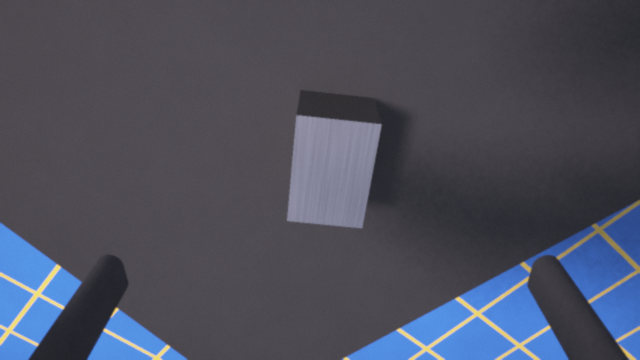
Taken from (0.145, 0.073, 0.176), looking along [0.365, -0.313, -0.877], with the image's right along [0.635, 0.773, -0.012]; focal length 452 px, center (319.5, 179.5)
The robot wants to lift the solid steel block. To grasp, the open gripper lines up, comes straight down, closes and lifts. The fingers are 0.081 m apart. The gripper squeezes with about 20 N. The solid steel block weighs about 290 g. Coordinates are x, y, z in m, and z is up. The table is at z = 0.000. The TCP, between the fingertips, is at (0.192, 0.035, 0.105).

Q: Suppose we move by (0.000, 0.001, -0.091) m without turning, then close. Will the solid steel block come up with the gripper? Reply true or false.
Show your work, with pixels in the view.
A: Open fingertips: (221, 112) and (435, 111)
Their height above the table: 0.013 m
Way in: clear.
The fingers overlap it by 0.015 m from their tips.
Width at the pads: 0.029 m
Once gripped, the pads press on it head-on.
Weight: about 290 g
Center of mass: (331, 158), 0.020 m horizontally from the middle of where it's gripped
The pads can hold that.
Answer: true
